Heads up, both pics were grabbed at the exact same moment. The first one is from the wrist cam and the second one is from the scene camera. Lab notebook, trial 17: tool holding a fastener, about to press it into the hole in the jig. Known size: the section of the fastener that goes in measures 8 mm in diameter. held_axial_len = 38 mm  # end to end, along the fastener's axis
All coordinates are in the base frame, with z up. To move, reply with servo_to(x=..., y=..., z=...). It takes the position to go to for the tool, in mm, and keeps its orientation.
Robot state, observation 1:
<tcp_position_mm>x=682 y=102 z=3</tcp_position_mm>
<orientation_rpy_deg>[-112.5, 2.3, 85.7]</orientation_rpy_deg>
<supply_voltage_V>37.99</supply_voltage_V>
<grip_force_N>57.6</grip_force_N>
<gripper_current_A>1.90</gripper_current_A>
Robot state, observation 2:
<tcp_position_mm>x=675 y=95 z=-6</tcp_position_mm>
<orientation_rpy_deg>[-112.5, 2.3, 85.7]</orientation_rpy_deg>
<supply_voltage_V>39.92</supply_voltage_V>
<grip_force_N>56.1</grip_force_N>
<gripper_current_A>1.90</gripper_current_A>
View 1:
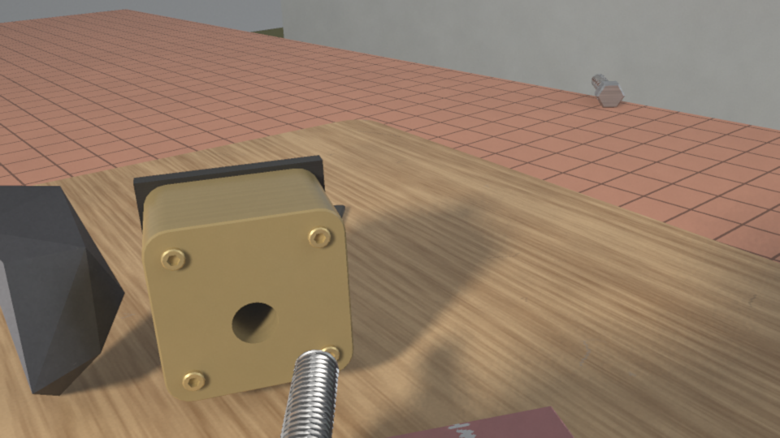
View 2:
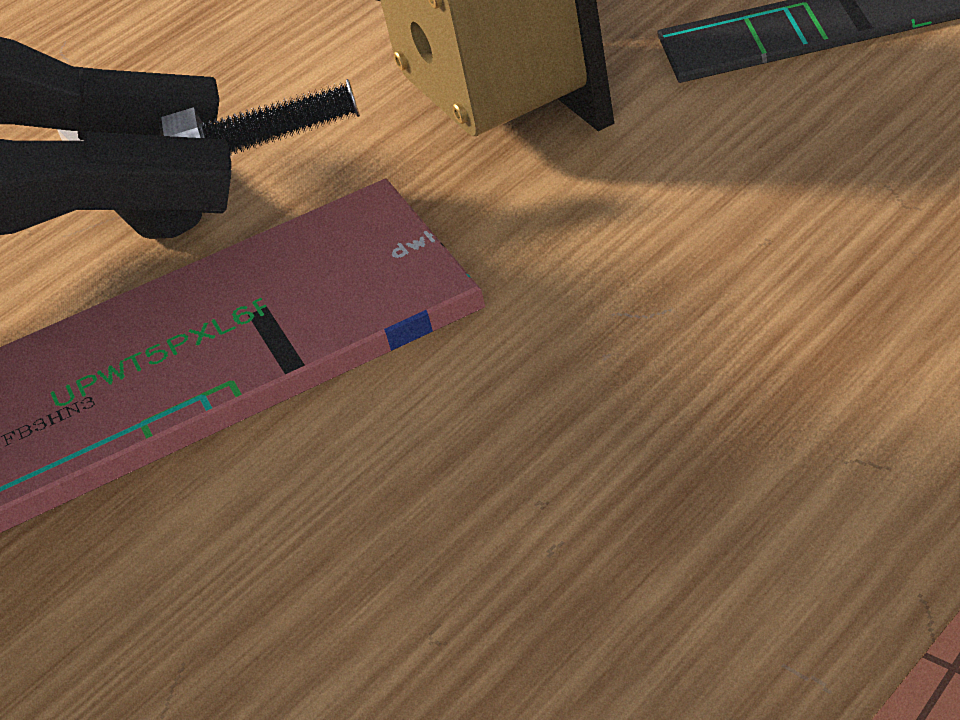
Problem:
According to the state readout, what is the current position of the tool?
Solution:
x=675 y=95 z=-6

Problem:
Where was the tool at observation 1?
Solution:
x=682 y=102 z=3
